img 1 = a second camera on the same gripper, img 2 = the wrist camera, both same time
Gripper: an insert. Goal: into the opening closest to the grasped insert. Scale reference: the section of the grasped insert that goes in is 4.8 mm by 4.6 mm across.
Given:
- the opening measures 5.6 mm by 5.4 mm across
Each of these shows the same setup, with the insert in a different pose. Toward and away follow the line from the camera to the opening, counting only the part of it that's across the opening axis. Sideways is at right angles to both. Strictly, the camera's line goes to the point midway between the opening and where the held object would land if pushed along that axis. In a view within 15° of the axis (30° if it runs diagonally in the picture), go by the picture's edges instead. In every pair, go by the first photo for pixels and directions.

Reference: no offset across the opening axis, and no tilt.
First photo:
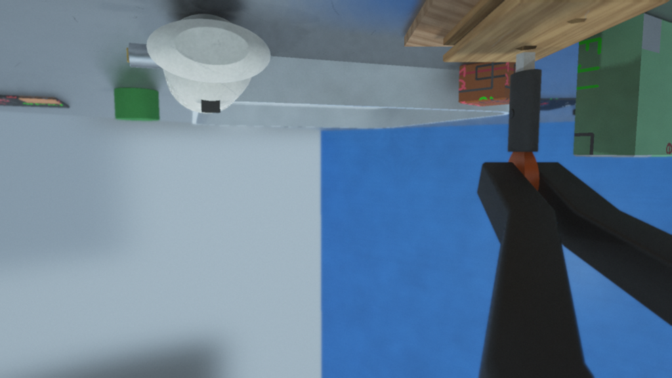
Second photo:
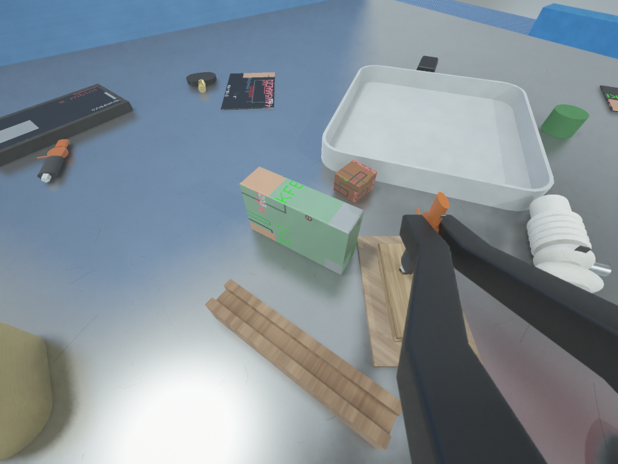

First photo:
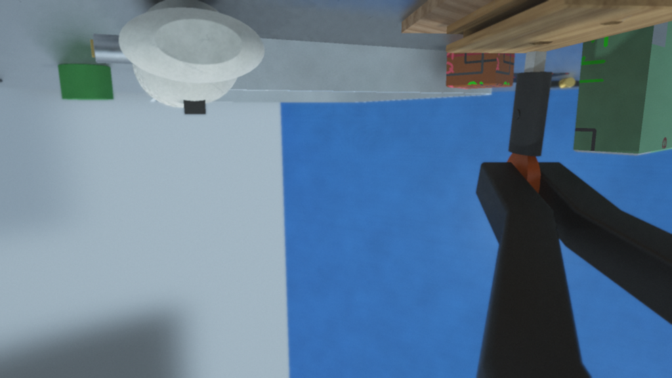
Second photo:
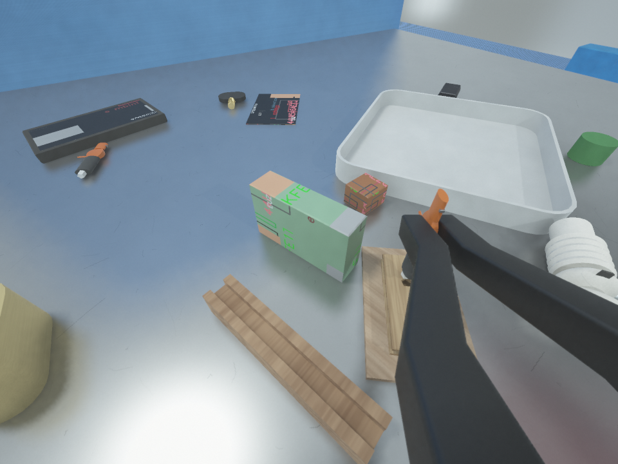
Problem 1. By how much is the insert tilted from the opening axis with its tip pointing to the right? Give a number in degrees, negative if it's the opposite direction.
+3
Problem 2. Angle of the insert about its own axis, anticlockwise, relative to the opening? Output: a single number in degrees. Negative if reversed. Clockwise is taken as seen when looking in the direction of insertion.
0
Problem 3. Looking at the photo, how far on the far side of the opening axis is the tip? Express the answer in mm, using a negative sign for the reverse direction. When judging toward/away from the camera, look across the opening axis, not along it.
+2.7

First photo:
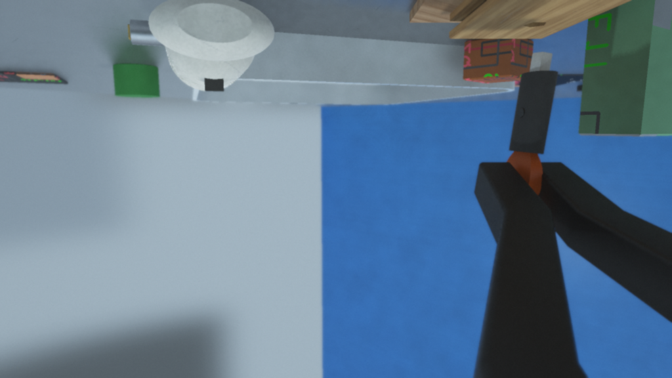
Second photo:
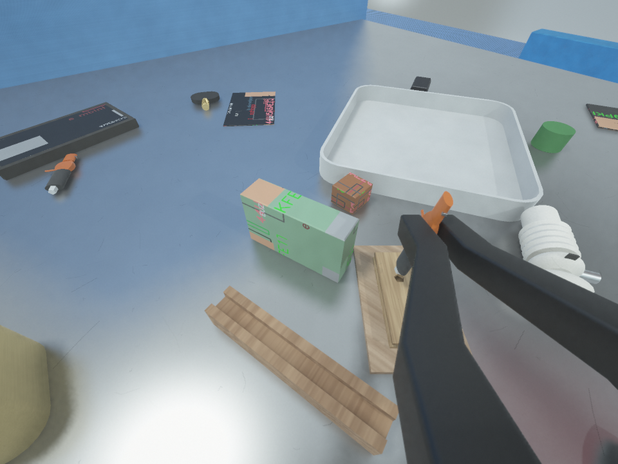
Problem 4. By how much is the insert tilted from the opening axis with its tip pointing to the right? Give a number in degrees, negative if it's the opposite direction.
+5
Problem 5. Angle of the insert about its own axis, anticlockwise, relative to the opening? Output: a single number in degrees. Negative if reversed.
-11

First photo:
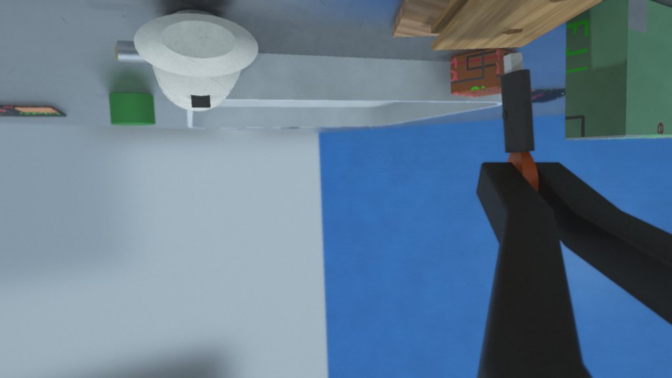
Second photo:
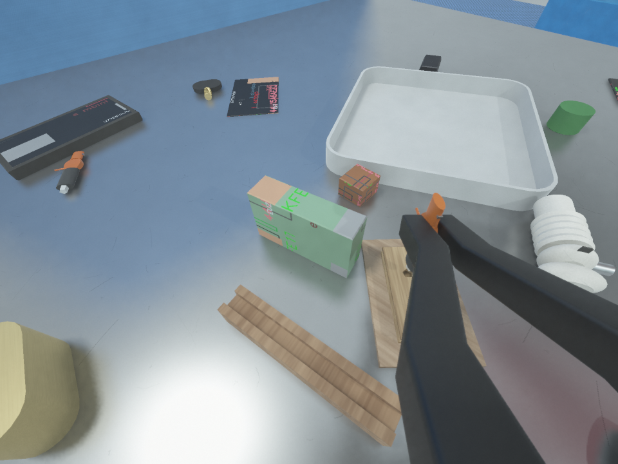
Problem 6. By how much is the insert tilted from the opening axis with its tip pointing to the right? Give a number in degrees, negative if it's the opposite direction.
-3
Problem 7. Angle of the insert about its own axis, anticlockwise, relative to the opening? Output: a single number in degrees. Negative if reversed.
+2

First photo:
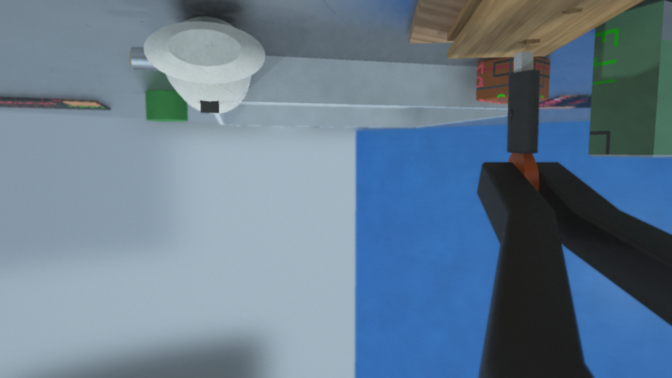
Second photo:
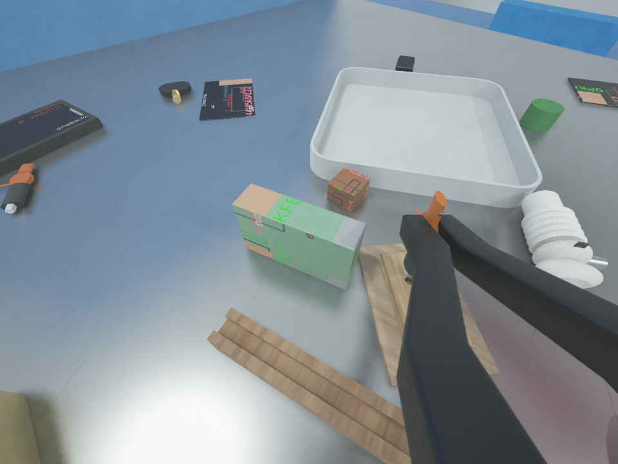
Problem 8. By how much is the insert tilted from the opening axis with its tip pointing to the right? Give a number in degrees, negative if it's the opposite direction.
-1
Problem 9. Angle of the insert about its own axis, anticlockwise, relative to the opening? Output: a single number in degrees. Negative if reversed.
-6
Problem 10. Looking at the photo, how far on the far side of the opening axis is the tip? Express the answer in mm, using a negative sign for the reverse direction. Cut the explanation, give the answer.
+4.2
